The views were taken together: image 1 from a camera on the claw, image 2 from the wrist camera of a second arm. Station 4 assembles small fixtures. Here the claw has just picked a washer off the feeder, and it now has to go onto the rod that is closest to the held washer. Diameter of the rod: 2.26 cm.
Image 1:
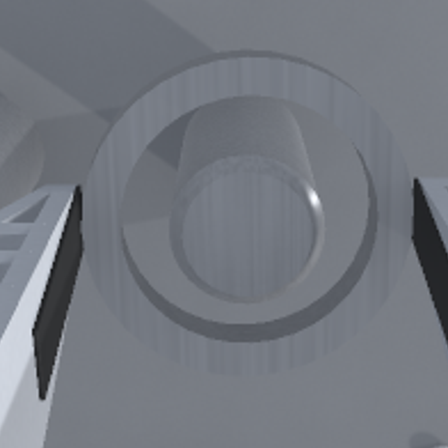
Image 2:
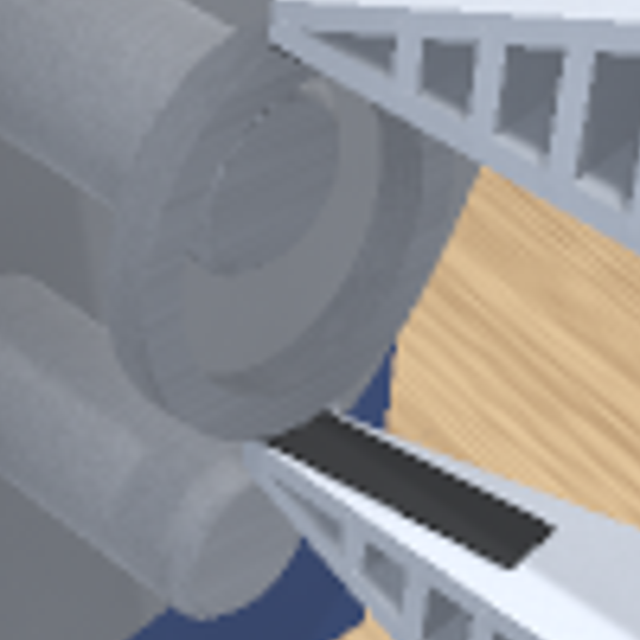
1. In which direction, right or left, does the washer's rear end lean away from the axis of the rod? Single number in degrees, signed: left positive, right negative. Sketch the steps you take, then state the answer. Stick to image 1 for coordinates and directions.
Leading end at (246, 208)
10 mm back along its center line: (253, 232)
If it were straight, that would be at (247, 232)
The difference has a component of 5.6 px right
At about 7.76 px/mm, that's 5.6 / 7.76 = 0.7 mm
Its rear end leans asin(0.7 / 10) = 4° that way, so its leading end points left
Answer: -4
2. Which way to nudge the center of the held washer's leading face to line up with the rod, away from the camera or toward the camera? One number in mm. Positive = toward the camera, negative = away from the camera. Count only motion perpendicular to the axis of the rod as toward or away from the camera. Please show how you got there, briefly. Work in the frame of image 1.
Image 1: leading end at (246, 208), rod at (247, 235)
Image 2: leading end at (264, 218), rod at (276, 185)
Let g be the gap along the axis, d the offset away from image 1's camera, and s the offset to the right in image 1
s ≈ 0.1 mm
In image 1 it looks -3.6 mm out along the axis: 0.33 g + 0.94 d = -3.6
In image 2 it looks 0.6 mm out along the axis: 0.81 g + 0.44 d - 0.4 s = 0.6
Solving: g = 3.5 mm, d = -5.1 mm
Answer: -5.1
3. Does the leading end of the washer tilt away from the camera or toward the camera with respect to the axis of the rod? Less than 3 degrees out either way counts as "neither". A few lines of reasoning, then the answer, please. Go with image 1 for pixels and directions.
If it were straight, the washer would be seen about 18° from end-on
It's seen about 19° from end-on
Its rear end leans 19 - 18 = 1° away from the camera, so its leading end points toward the camera
Answer: neither
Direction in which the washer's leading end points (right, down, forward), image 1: [-0.10, -0.25, 0.96]
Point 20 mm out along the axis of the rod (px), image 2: (413, 270)
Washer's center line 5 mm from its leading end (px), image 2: (298, 236)
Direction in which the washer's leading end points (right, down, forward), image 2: [-0.69, -0.51, 0.52]
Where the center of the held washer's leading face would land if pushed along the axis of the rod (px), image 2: (241, 203)
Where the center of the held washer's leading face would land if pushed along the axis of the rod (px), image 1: (246, 201)
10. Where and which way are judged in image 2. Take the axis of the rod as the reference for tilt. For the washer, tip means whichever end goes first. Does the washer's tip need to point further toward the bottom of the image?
No
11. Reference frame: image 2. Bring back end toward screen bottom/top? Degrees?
Toward screen bottom, 3°
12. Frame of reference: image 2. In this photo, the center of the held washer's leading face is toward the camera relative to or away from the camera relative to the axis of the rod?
Toward
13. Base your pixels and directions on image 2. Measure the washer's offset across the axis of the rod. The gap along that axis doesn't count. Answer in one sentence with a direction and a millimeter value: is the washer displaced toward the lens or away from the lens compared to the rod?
It is displaced 3.8 mm toward the lens.
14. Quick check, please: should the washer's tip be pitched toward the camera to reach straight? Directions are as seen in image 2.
Yes
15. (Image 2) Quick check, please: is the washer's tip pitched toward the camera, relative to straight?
No
